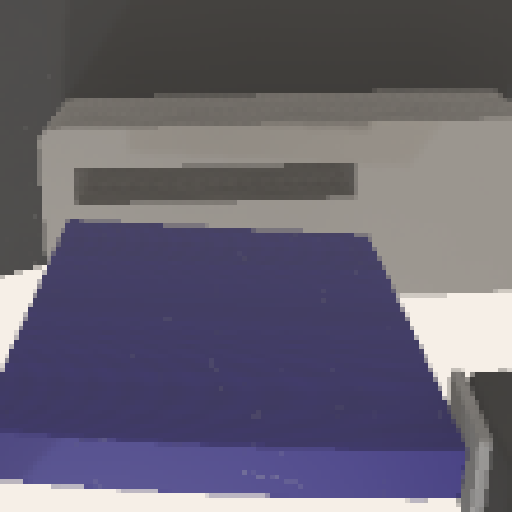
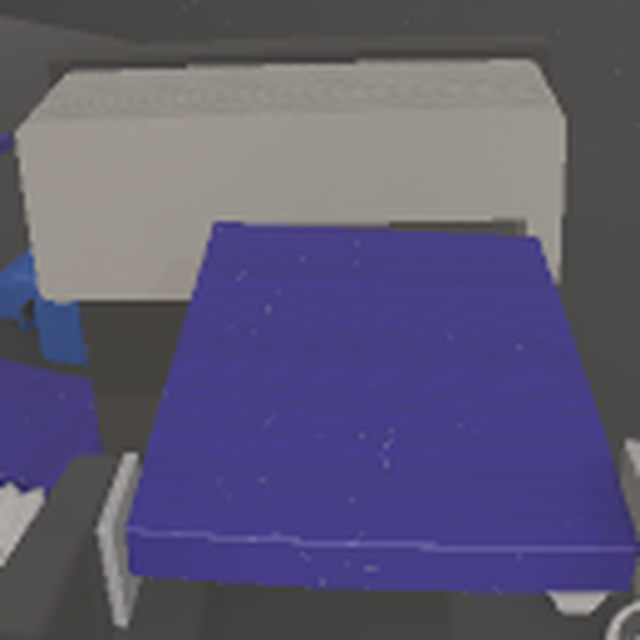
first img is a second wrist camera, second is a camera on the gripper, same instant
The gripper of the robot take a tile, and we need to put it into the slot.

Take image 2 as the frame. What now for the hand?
Roll the tile 4 degrees counterclockwise, as seen from its tail end. Move the tile 6 mm away from the camera. Then guide it straight in.

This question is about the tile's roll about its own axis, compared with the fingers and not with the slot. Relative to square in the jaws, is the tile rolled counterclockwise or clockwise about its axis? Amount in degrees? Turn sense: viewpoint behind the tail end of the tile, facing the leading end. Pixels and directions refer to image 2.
Clockwise, 4 degrees
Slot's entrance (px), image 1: [215, 183]
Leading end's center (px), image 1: [217, 244]
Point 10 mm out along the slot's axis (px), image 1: [215, 198]
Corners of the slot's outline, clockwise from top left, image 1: [73, 168], [356, 162], [355, 198], [75, 204]
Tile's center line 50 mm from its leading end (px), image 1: [220, 369]
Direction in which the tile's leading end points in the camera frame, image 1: [-0.02, -0.22, 0.98]
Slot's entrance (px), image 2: [376, 241]
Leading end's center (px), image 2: [376, 246]
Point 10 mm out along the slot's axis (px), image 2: [377, 266]
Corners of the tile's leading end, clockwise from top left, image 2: [214, 220], [538, 236], [534, 271], [214, 256]
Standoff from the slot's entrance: 16 mm
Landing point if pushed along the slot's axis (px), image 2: [375, 206]
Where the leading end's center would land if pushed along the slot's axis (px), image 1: [216, 217]
